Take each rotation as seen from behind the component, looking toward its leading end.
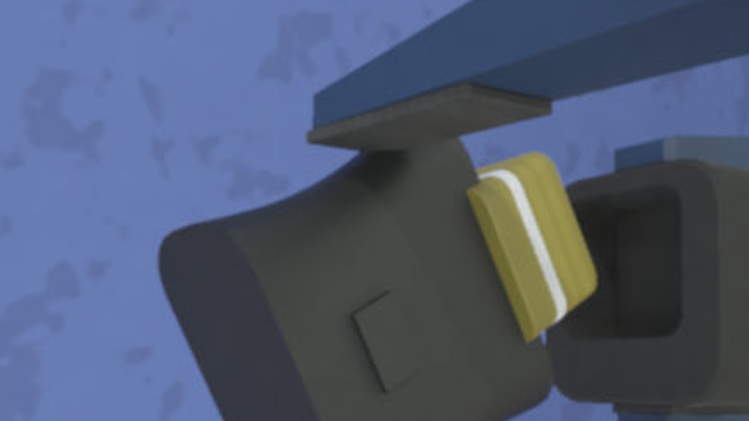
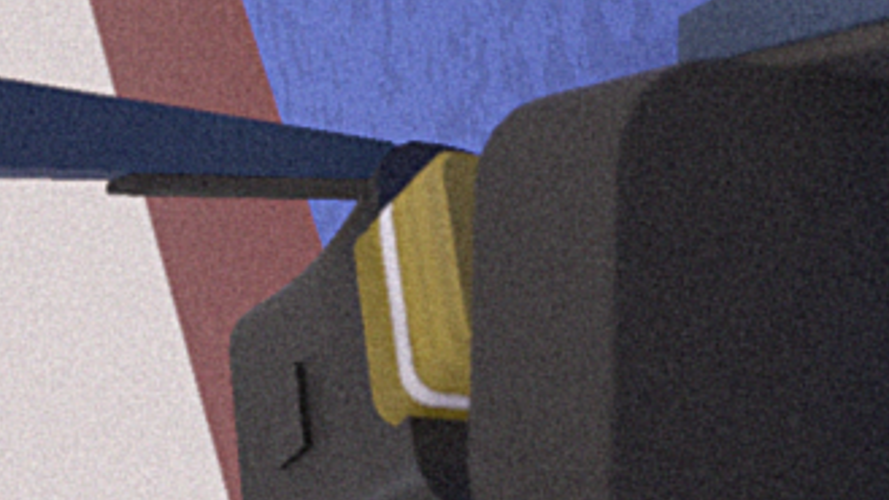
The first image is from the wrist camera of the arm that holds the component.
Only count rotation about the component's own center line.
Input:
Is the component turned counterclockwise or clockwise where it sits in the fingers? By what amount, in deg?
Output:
counterclockwise, 8°

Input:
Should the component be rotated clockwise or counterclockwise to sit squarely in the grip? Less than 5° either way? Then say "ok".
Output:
clockwise
